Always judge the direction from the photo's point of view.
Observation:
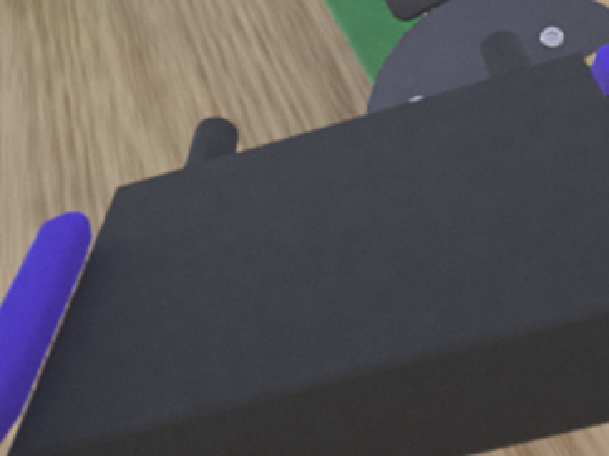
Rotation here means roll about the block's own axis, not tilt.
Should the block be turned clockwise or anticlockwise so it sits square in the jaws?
Clockwise

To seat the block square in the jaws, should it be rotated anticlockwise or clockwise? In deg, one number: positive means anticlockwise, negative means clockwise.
-18
